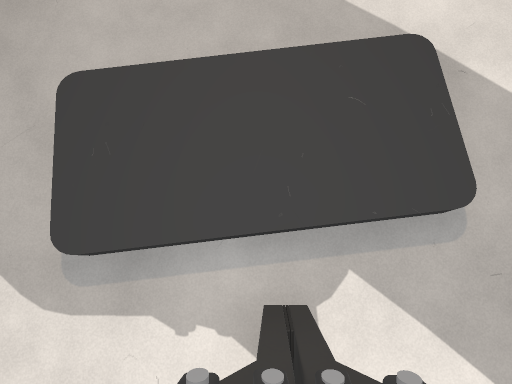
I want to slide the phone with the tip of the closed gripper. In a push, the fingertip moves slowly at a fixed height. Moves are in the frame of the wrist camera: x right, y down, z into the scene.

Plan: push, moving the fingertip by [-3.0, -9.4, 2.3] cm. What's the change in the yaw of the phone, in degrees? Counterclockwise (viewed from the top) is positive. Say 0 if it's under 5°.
-29
